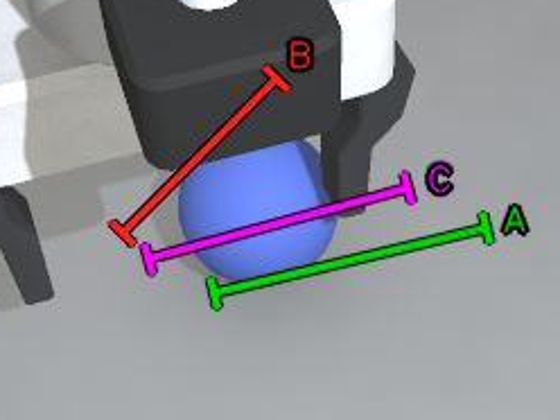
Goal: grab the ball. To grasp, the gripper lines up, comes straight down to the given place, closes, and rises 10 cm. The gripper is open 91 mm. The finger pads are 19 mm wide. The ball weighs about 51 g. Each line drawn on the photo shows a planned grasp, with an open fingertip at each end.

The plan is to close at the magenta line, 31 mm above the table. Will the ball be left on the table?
No
